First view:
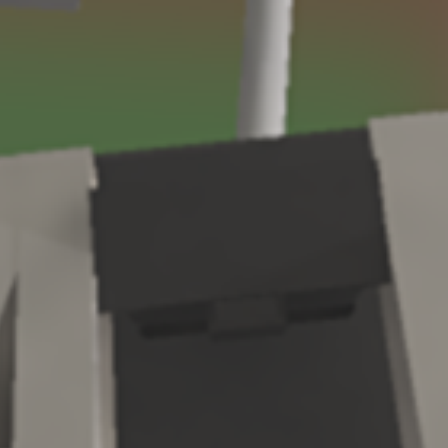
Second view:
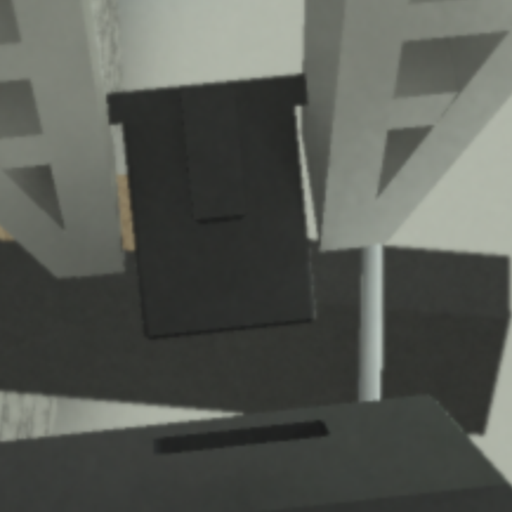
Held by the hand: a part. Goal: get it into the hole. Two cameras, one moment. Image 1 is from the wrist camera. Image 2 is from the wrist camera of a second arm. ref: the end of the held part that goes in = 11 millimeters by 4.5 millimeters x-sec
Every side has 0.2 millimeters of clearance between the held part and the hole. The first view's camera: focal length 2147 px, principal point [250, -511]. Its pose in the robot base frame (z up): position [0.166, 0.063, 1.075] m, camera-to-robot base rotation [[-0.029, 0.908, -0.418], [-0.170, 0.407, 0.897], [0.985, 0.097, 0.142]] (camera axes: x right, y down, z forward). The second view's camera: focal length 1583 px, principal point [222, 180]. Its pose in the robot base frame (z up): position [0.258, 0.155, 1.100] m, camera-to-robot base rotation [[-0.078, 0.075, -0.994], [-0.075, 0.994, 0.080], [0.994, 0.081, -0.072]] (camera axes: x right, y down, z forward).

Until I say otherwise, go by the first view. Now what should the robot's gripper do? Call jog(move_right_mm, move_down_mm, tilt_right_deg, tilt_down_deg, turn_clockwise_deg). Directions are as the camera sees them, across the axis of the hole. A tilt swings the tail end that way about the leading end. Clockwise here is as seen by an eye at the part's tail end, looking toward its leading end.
jog(0.0, 0.0, 0, 0, 0)
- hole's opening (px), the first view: [243, 279]
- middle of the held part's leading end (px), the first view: [242, 266]
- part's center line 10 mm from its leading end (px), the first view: [240, 246]
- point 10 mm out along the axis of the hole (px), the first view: [241, 261]
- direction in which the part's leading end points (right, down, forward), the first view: [0.00, 0.42, 0.91]
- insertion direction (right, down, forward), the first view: [0.00, 0.42, 0.91]
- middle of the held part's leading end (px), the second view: [229, 326]
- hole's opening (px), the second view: [240, 437]
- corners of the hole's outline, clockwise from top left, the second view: [153, 438], [322, 419], [331, 435], [153, 455]
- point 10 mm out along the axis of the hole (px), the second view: [224, 284]
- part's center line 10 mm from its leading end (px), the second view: [213, 172]
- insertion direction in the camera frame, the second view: [0.10, 0.99, 0.07]
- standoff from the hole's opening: 7.3 mm
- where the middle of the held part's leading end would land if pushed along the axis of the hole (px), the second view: [240, 437]
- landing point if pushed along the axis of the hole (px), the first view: [243, 279]
